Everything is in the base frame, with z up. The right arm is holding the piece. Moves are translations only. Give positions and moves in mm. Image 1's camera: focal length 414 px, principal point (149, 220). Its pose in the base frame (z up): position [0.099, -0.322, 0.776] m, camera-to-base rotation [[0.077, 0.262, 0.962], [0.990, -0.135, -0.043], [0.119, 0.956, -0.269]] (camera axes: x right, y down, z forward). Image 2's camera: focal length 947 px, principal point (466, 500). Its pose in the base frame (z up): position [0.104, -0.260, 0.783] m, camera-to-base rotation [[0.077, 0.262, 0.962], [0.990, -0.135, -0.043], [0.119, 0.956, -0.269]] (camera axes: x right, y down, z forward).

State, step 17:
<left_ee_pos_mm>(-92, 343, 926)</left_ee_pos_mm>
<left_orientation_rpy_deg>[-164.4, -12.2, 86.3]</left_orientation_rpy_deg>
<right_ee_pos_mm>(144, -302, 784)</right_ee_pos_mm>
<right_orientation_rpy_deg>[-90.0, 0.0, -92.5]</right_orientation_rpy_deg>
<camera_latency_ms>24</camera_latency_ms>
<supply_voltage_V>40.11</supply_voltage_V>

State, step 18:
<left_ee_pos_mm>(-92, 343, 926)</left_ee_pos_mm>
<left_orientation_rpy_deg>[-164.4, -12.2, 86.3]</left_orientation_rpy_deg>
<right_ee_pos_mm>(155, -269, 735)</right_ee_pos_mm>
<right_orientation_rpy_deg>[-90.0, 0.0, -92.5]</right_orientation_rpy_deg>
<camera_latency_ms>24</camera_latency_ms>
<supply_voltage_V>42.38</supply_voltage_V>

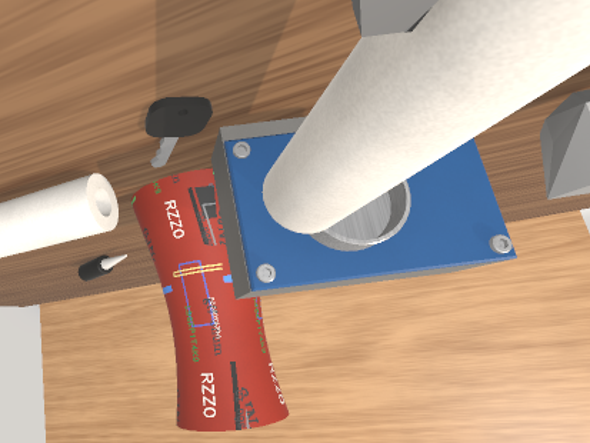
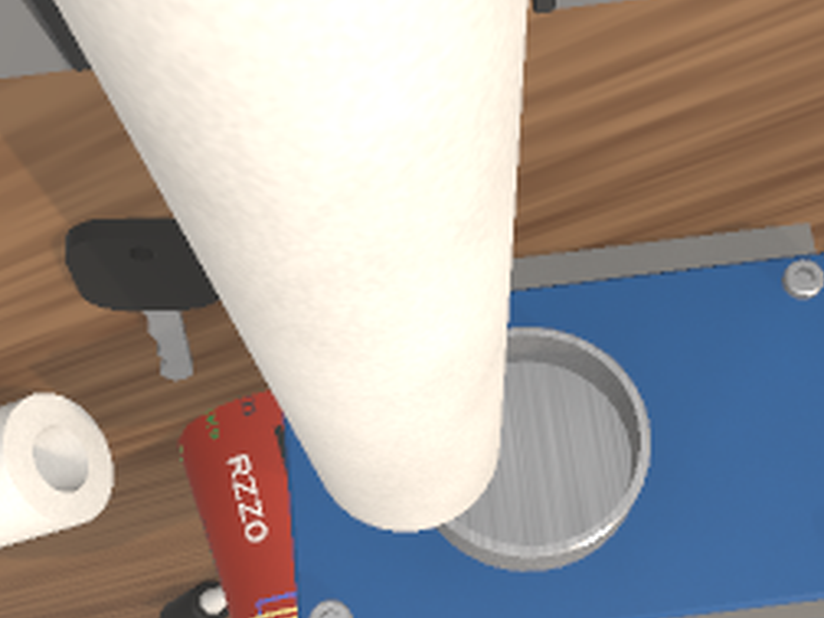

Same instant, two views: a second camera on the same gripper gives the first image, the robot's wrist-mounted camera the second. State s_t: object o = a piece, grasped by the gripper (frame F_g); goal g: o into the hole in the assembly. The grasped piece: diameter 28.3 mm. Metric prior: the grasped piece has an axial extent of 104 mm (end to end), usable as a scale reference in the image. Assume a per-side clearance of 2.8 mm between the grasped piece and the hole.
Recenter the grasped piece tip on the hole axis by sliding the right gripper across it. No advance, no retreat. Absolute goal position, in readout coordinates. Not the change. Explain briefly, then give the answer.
Now at (155, -269, 735)
Move by (1, 18, 2)
x: 155 + 1 = 156
y: -269 + 18 = -251
z: 735 + 2 = 737
Answer: (156, -251, 737)

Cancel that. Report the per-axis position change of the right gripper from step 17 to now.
(11, 33, -49)

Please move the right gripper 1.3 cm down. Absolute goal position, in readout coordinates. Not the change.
(155, -269, 722)

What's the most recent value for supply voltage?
42.38 V
